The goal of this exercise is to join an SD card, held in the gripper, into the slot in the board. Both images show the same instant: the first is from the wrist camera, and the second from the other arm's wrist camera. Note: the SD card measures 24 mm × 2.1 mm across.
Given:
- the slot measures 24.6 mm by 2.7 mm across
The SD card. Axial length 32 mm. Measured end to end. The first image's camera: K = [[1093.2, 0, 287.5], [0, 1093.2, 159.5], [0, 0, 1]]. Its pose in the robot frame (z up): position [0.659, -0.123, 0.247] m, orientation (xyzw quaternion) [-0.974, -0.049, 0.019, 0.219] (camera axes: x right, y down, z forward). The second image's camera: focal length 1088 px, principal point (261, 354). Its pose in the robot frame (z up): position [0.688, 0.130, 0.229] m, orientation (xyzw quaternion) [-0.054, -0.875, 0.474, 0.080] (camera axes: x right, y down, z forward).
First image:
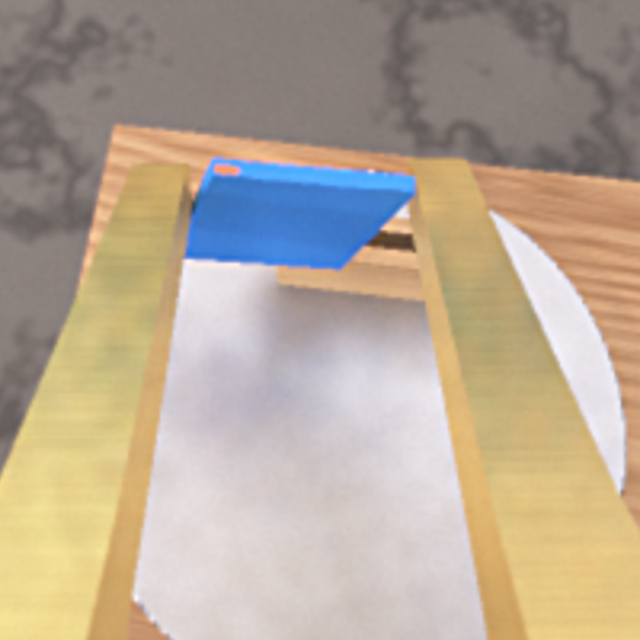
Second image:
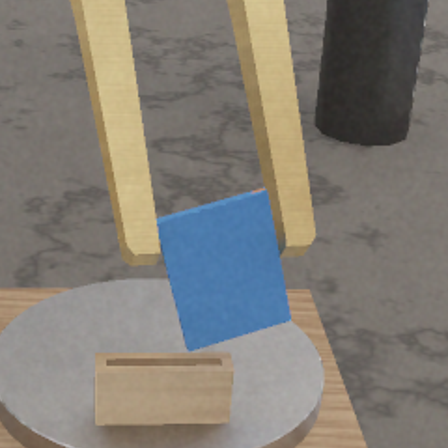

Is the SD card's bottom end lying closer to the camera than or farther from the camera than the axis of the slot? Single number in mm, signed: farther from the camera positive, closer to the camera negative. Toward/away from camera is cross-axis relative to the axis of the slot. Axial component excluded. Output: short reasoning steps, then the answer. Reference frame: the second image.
The second image: bottom at (239, 334), slot at (164, 362)
The first image: bottom at (256, 257), slot at (379, 239)
Let g be the gap along the axis, d the offset away from the second image's camera, and s the offset to the right in the second image
s ≈ 15.8 mm
In the second image it looks 6.9 mm out along the axis: 0.84 g + 0.55 d - 0.02 s = 6.9
In the first image it looks -5.4 mm out along the axis: 0.37 g - 0.93 d + 0.07 s = -5.4
Solving: g = 3.2 mm, d = 8.3 mm
=> 8.3
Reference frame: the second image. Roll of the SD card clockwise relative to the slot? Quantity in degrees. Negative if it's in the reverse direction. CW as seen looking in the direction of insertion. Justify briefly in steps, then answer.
Across its bottom, its midline runs from (187, 350) to (290, 318)
Matched to the slot, that would run from (186, 346) to (292, 322)
So it's rolled about 8° counterclockwise
=> -8
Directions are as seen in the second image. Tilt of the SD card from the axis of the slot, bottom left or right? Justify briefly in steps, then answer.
Bottom at (239, 334)
30 mm back along its center line: (212, 213)
If it were straight, that would be at (250, 210)
The difference has a component of 37.6 px left
At about 4.86 px/mm, that's 37.6 / 4.86 = 7.7 mm
Its back end leans asin(7.7 / 30) = 15° that way, so its bottom points right
=> Right
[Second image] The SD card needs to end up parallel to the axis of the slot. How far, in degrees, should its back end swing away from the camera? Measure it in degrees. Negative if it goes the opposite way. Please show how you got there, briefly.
If it were straight, the SD card would be seen about 58° from end-on
It's seen about 58° from end-on
Its back end leans 58 - 58 = 0°
=> 0
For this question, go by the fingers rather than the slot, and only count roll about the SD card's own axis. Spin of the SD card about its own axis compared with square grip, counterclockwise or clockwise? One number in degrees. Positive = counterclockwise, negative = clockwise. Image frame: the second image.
0
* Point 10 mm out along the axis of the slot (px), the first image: (384, 212)
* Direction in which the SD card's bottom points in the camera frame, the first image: [-0.24, 0.37, 0.90]
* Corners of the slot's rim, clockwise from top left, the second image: (106, 358), (220, 358), (222, 365), (106, 366)
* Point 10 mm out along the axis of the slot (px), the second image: (166, 322)
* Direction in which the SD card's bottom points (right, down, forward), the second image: [0.17, 0.82, 0.55]
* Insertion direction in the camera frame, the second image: [-0.09, 0.84, 0.54]
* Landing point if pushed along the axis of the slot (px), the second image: (238, 346)
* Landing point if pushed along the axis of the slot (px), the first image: (257, 265)
